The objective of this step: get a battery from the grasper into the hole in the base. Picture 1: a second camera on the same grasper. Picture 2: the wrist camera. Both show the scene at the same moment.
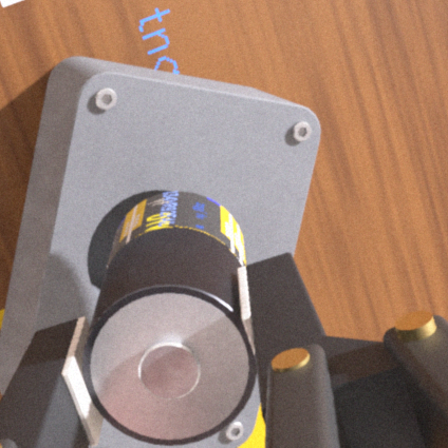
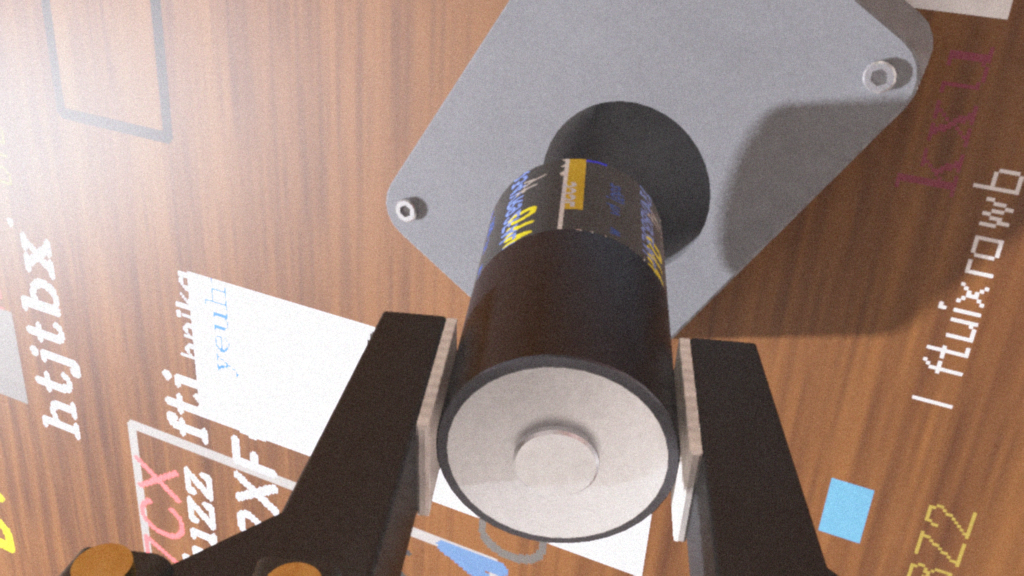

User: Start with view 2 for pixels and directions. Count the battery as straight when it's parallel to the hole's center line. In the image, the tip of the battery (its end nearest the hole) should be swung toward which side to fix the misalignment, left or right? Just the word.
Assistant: right
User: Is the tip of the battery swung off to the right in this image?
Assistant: No.
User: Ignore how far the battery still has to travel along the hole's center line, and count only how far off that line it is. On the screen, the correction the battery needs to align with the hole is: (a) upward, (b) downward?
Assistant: (a) upward
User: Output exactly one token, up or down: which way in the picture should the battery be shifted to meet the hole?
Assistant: up
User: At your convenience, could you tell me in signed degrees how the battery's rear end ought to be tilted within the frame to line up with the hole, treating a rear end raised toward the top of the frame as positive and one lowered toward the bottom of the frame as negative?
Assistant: +7°
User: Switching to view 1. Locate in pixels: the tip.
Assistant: (179, 254)
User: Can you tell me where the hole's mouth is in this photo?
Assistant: (153, 255)
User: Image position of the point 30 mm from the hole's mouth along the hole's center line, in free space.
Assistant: (204, 304)
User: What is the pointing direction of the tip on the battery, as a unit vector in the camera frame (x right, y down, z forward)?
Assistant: [-0.01, -0.23, 0.97]
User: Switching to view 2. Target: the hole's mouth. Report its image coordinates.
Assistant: (623, 189)
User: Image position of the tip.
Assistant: (575, 237)
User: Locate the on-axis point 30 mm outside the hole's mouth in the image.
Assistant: (548, 252)
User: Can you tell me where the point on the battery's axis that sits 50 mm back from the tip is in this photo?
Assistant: (556, 457)
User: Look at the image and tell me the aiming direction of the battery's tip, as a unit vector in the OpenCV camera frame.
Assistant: [0.10, -0.51, 0.85]
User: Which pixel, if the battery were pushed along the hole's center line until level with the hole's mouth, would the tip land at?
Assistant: (607, 210)
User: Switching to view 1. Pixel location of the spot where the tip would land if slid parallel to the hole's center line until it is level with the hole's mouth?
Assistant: (156, 234)
